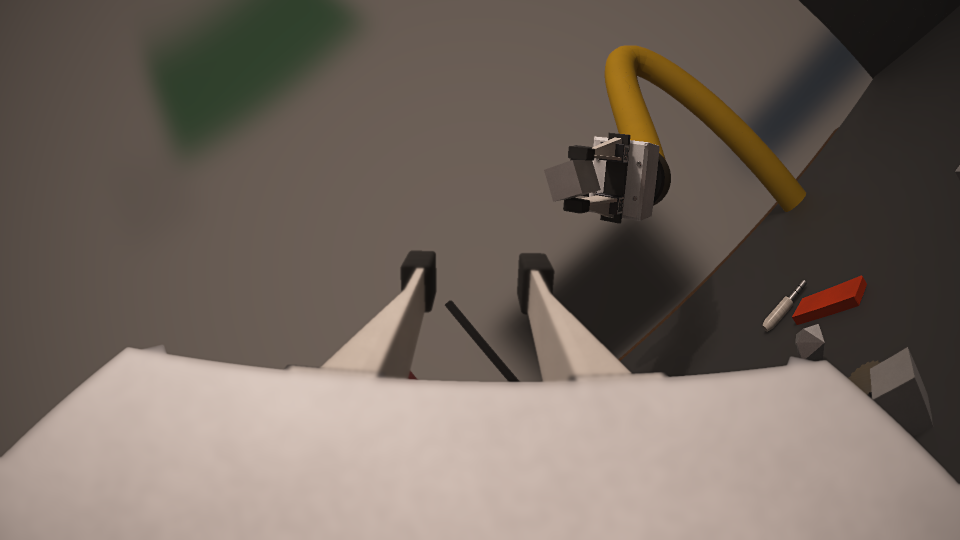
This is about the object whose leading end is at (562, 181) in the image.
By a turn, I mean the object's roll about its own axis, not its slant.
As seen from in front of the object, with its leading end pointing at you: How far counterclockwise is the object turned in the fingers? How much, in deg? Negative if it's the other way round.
23

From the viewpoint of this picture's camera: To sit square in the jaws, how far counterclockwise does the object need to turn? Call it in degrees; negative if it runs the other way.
-23
